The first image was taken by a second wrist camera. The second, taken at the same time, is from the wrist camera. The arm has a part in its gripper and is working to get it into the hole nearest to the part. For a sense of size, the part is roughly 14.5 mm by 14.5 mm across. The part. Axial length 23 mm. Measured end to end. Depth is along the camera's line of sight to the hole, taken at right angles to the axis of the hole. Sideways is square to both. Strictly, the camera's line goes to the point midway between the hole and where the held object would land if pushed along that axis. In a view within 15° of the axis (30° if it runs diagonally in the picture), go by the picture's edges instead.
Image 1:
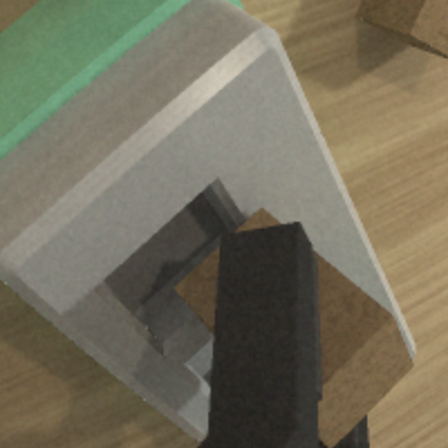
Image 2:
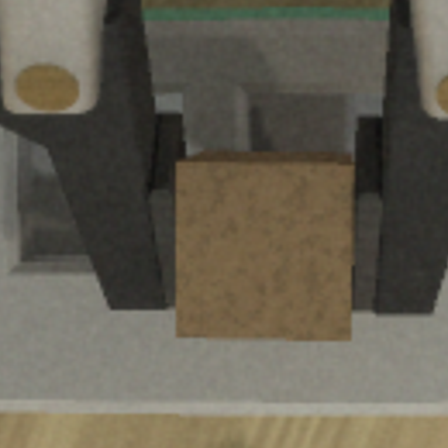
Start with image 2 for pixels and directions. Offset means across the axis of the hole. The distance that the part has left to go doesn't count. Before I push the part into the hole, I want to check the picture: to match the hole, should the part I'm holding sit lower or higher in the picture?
higher
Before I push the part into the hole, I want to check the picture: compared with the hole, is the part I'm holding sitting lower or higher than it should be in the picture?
lower
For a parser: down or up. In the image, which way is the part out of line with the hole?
down
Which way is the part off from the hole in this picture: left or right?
left
